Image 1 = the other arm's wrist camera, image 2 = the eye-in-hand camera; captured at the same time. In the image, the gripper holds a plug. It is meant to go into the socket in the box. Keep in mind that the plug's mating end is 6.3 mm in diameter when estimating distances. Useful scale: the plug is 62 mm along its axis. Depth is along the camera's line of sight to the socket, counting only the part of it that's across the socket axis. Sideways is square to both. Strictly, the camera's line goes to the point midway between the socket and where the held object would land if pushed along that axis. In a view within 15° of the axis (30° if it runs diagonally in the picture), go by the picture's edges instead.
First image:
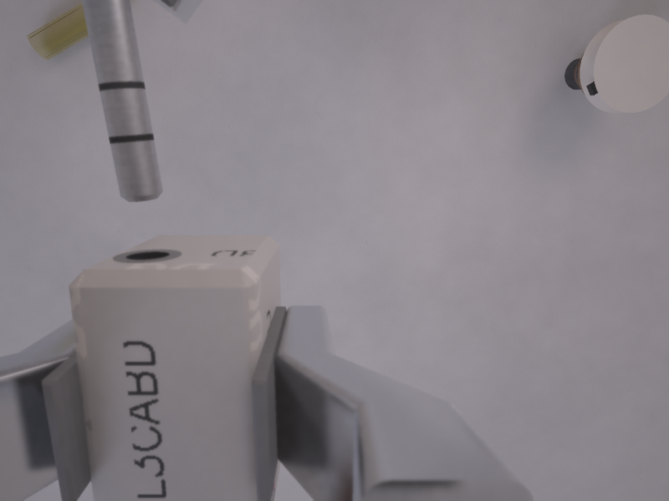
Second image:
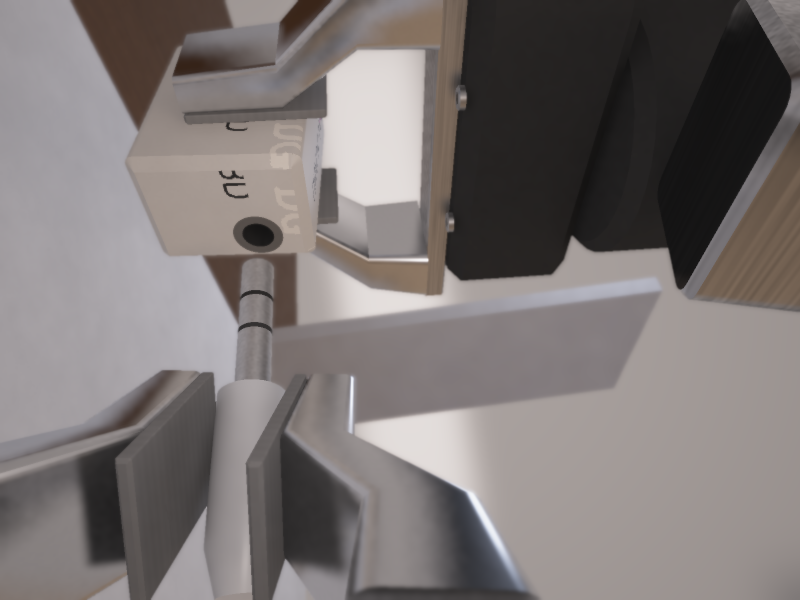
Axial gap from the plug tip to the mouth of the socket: 9.4 mm
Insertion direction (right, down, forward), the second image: [-0.04, -0.76, 0.65]
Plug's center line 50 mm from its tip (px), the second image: (246, 512)
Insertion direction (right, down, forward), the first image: [0.00, 0.98, 0.20]
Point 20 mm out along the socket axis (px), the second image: (245, 305)
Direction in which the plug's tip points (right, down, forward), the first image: [0.08, 0.96, 0.27]
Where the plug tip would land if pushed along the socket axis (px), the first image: (147, 257)
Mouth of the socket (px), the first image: (148, 255)

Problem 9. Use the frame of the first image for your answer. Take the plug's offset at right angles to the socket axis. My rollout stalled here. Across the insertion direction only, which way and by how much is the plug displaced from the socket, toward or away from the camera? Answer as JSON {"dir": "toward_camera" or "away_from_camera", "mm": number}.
{"dir": "toward_camera", "mm": 1.3}

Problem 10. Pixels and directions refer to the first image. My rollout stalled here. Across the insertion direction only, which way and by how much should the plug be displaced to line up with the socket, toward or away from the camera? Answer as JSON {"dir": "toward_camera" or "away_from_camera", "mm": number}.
{"dir": "away_from_camera", "mm": 1.3}
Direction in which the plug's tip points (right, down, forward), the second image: [-0.11, -0.80, 0.59]
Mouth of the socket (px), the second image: (258, 235)
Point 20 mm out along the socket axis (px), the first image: (138, 131)

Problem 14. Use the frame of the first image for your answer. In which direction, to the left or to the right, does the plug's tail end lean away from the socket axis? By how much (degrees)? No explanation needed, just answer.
Left, 6 degrees

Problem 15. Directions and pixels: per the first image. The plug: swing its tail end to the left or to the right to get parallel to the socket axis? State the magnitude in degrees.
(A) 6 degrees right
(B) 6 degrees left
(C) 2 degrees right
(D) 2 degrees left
A
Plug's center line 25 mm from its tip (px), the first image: (111, 29)

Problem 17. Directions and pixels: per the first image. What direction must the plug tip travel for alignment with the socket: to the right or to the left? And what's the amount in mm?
Right, 0.1 mm
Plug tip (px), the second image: (258, 264)
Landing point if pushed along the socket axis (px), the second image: (263, 233)

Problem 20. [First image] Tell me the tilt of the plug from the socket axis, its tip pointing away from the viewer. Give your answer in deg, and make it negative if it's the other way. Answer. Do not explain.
+2

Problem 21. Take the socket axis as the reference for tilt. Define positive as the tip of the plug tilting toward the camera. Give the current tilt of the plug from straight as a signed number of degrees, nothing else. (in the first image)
-2
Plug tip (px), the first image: (143, 199)

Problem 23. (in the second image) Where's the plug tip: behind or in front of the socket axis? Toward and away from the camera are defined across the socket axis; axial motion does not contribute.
In front
